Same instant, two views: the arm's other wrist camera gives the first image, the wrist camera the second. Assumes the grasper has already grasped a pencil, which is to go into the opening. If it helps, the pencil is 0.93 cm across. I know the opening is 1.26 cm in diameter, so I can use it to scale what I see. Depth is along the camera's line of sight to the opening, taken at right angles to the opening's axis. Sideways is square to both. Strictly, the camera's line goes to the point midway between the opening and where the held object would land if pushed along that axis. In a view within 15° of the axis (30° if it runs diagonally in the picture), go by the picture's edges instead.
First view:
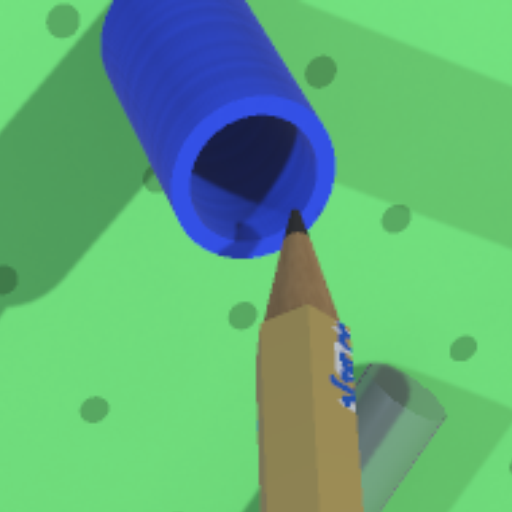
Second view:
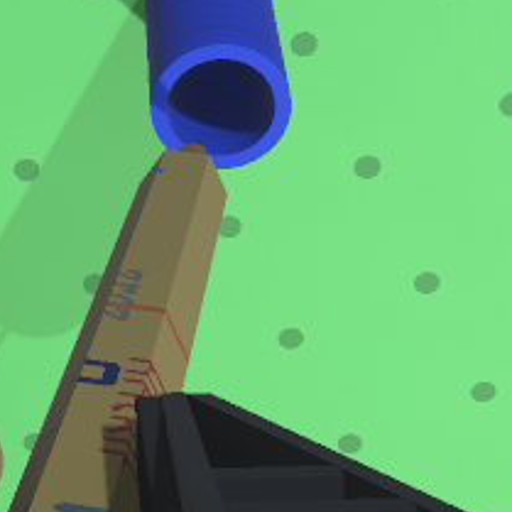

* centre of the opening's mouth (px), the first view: [253, 179]
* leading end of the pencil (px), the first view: [295, 213]
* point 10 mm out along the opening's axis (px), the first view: [281, 230]
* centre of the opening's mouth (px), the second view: [220, 108]
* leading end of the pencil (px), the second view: [197, 144]
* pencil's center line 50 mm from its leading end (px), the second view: [156, 275]
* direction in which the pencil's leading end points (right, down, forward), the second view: [0.20, -0.25, 0.95]
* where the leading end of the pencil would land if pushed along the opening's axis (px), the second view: [196, 134]
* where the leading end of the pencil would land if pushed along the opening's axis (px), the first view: [288, 201]

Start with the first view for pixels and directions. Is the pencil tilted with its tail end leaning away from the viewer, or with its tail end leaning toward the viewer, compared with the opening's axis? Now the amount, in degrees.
away, 0.2 degrees

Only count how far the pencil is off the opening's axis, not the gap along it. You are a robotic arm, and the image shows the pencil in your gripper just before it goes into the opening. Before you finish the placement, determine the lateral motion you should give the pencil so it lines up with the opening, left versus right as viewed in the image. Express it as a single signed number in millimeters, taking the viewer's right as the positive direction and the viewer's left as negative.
-2 mm

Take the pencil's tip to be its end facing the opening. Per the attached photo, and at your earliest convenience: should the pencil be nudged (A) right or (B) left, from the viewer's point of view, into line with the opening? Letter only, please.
B

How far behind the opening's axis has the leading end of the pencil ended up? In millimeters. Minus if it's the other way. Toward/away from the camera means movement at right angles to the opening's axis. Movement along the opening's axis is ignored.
4

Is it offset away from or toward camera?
Away

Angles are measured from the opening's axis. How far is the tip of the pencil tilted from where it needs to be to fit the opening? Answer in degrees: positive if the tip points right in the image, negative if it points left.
+15.5°

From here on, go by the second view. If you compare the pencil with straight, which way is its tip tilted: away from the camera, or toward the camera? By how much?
Away from the camera, 14.6 degrees

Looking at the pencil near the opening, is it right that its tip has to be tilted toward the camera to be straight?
Yes
